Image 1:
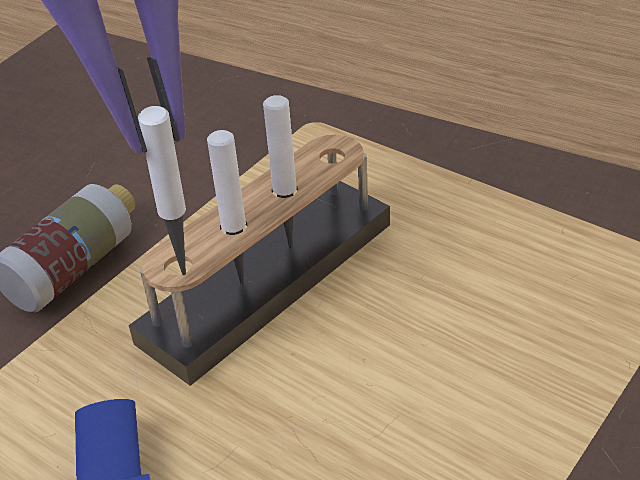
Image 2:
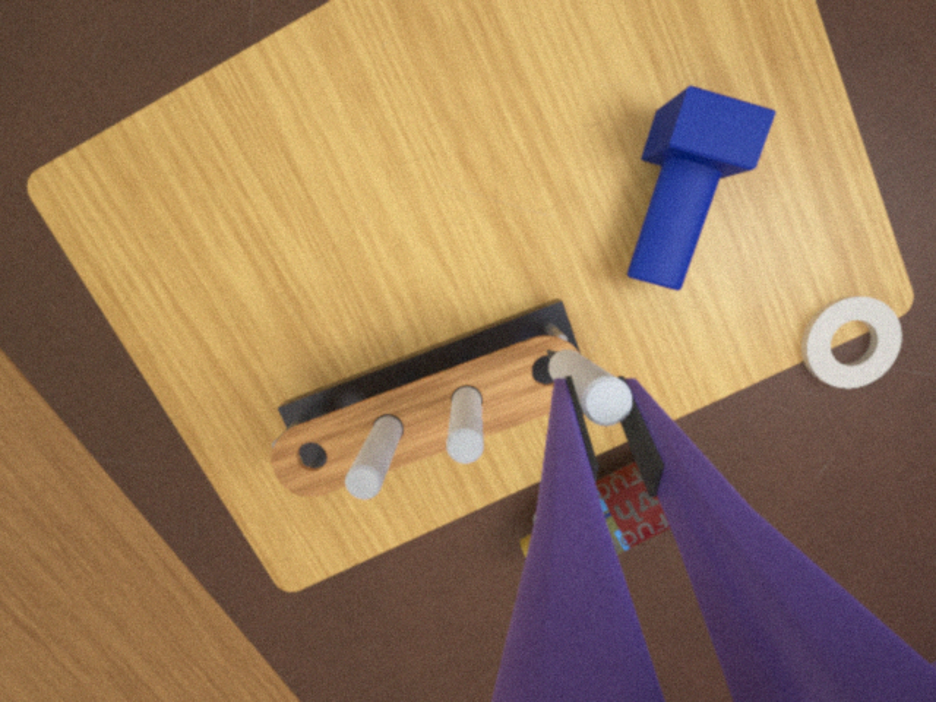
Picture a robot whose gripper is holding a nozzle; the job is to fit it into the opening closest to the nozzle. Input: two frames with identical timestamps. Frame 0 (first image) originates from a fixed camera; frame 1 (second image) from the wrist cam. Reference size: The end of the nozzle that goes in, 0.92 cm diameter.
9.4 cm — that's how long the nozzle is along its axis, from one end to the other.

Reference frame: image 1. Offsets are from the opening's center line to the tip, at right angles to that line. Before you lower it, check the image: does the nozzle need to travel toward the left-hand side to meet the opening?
Yes
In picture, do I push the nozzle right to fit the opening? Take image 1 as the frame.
No
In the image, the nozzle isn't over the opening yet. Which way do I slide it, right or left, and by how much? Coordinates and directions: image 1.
Left, 1.9 mm
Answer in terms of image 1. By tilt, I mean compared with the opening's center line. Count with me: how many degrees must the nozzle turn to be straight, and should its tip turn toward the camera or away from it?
4 degrees, toward the camera.
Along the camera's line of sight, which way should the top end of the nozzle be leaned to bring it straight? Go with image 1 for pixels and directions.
Away from the camera
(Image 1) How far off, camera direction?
8.4 mm too close to the camera.
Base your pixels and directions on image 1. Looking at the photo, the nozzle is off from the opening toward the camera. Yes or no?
Yes
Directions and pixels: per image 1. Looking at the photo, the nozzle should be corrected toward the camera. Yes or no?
No
